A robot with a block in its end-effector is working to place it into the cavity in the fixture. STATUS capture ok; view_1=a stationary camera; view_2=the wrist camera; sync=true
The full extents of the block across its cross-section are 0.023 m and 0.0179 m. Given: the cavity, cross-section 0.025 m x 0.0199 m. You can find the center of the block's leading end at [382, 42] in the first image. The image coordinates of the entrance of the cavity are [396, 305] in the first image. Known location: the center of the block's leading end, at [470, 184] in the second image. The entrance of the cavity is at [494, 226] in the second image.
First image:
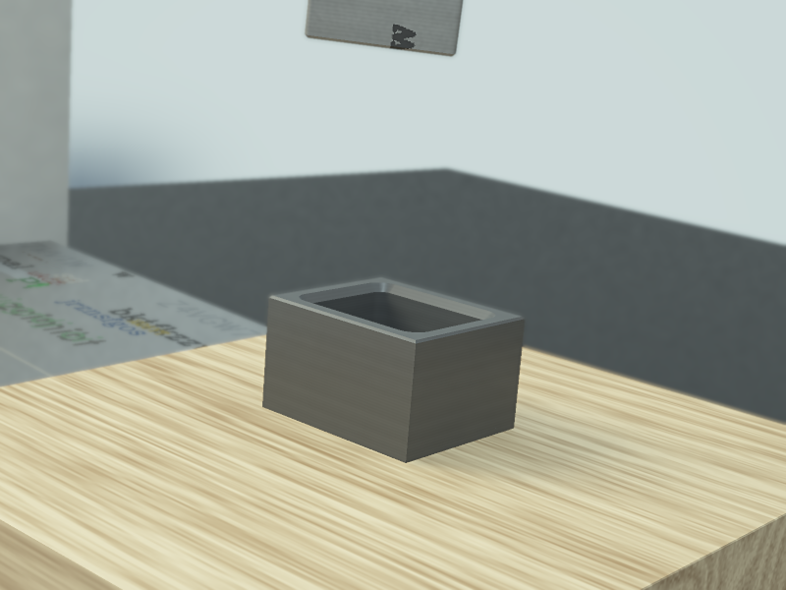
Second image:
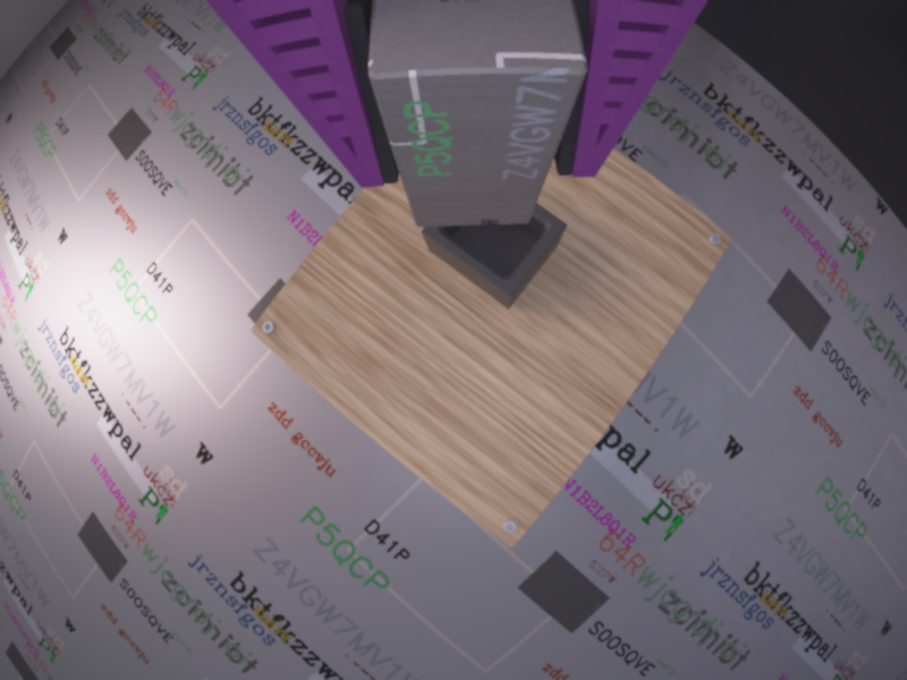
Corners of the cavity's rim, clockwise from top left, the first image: [302, 297], [382, 283], [492, 314], [413, 331]
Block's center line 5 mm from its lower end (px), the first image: [386, 10]
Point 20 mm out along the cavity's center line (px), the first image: [406, 187]
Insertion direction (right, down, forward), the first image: [-0.08, 0.97, 0.23]
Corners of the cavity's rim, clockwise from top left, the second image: [481, 178], [549, 226], [508, 278], [439, 228]
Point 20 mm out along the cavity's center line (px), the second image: [494, 199]
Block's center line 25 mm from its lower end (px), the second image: [472, 123]
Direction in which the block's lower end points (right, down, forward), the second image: [0.02, 0.10, 1.00]
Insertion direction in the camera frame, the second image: [0.07, 0.13, 0.99]
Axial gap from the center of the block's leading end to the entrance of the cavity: 43.4 mm
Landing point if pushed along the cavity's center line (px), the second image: [476, 248]
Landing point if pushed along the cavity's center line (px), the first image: [362, 312]
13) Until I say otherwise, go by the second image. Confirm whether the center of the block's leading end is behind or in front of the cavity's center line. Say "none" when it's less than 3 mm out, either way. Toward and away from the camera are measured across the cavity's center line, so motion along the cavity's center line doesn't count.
In front
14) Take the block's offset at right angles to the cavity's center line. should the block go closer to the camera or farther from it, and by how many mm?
farther from the camera, 6.6 mm
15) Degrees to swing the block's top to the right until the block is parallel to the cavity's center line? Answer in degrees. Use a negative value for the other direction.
-3
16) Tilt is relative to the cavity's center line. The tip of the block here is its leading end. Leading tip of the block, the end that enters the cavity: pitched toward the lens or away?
Away
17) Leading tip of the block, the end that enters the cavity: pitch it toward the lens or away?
Toward the lens
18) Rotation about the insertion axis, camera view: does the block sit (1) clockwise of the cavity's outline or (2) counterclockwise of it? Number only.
2
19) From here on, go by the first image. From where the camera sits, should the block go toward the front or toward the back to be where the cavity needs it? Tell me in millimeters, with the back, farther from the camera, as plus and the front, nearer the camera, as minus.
+6.3 mm
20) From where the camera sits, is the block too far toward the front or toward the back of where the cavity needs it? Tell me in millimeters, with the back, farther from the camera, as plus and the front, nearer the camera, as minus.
-6.3 mm
